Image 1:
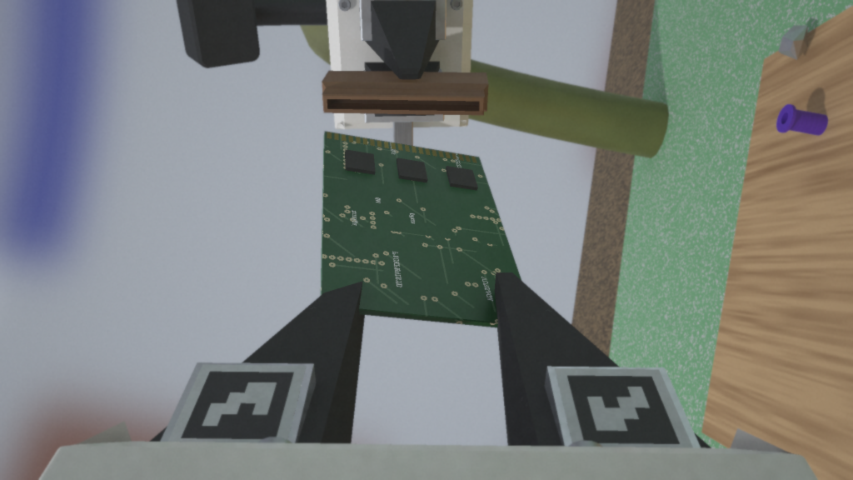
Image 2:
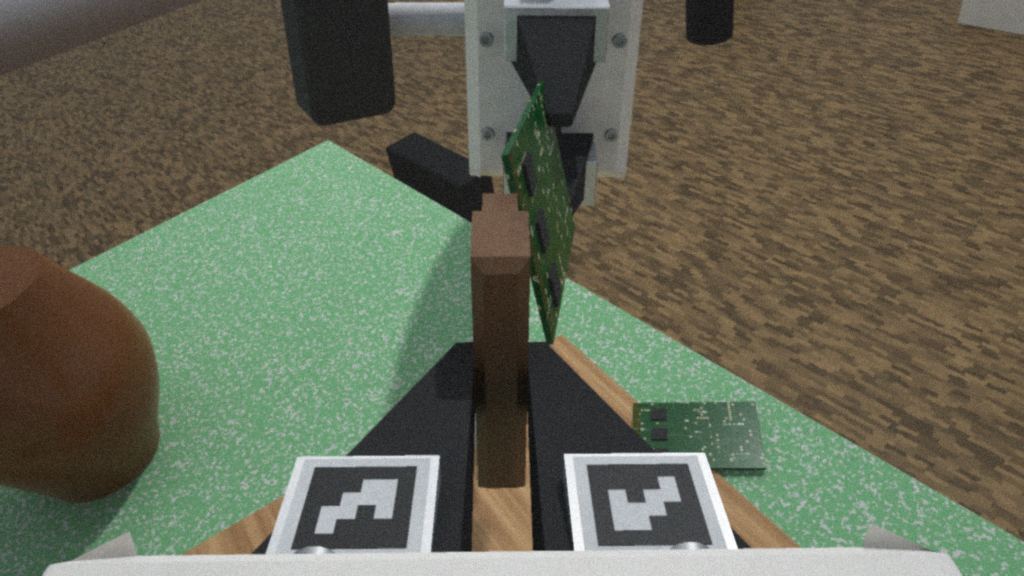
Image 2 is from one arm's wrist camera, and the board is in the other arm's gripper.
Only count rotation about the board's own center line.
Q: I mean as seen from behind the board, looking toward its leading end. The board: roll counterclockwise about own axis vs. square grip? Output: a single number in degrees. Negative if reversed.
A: -14
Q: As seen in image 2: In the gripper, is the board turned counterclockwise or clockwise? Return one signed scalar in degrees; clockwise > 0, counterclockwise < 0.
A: -14
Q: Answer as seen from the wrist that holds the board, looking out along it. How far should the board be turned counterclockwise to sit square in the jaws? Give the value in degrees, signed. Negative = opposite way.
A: 14
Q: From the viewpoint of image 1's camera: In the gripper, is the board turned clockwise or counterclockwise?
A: Clockwise
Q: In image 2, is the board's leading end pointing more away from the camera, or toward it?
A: Toward
